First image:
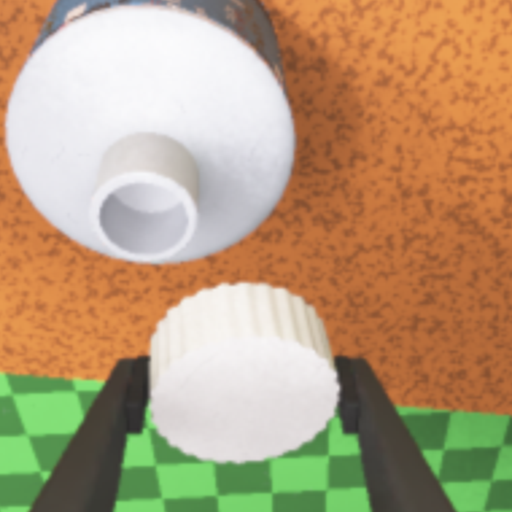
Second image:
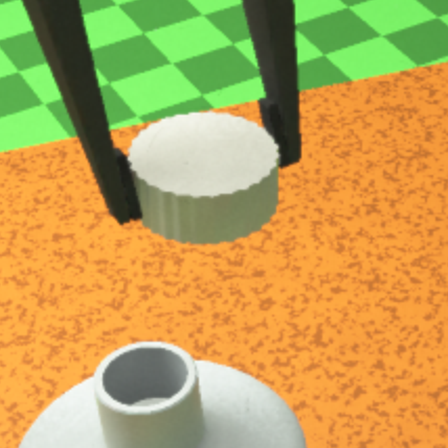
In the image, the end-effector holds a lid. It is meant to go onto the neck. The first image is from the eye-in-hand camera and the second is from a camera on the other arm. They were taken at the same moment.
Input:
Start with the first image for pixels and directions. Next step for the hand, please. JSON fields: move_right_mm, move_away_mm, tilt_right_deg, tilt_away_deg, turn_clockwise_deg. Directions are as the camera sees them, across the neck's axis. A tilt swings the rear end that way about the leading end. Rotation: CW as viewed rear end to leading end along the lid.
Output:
{"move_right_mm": -20.3, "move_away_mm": 3.0, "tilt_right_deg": -3, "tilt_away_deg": 0, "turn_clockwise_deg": 0}
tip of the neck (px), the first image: [143, 220]
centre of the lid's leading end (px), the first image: [238, 350]
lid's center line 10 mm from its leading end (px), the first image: [244, 392]
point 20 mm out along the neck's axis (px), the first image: [136, 275]
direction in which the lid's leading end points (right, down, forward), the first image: [-0.09, -0.63, 0.77]
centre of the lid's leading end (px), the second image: [205, 200]
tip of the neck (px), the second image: [145, 375]
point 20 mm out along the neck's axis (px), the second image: [134, 313]
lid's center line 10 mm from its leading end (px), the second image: [204, 162]
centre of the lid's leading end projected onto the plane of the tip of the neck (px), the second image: [222, 343]
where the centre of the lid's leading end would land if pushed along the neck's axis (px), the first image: [233, 213]
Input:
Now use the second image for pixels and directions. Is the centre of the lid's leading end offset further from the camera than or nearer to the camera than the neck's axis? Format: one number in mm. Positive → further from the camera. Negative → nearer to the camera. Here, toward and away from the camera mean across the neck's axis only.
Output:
7
